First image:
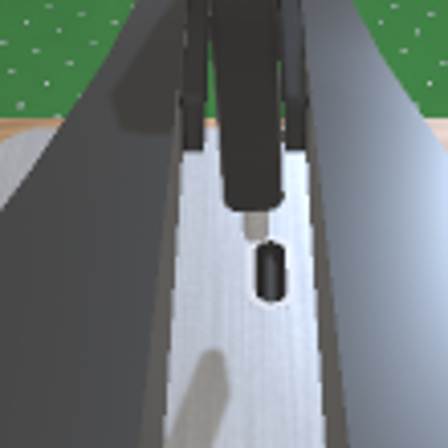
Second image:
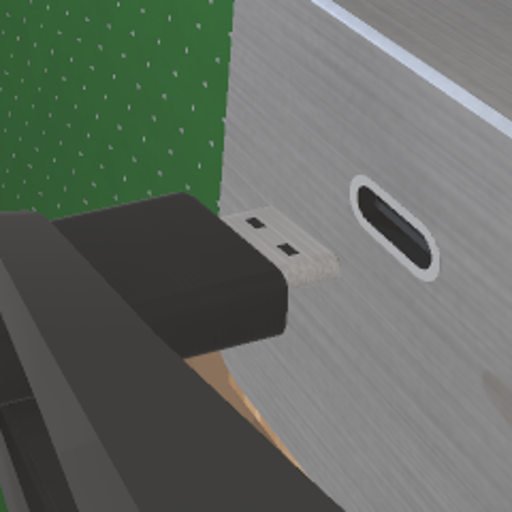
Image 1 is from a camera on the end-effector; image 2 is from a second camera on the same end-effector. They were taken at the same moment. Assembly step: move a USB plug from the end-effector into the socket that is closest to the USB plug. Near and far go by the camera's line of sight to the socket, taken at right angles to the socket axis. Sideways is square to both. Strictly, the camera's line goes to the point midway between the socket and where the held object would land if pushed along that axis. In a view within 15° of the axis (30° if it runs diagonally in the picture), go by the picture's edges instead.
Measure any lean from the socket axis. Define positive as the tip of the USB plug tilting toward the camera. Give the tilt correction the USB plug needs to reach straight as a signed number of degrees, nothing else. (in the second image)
6
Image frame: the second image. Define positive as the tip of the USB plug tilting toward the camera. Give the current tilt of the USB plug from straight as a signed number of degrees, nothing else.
-6
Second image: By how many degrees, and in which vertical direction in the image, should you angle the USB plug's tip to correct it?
7° down
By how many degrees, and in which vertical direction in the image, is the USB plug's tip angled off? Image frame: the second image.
7° up
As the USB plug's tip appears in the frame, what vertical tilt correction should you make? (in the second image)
Tip tilted down
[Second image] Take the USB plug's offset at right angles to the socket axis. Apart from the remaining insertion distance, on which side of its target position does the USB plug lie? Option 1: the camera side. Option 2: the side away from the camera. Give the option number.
2
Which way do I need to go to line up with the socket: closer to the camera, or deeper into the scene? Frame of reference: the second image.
Closer to the camera.
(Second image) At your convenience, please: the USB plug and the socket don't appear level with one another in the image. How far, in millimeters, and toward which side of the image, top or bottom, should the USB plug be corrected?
Toward the top, 0.7 mm
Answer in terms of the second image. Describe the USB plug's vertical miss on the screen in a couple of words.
Too far down
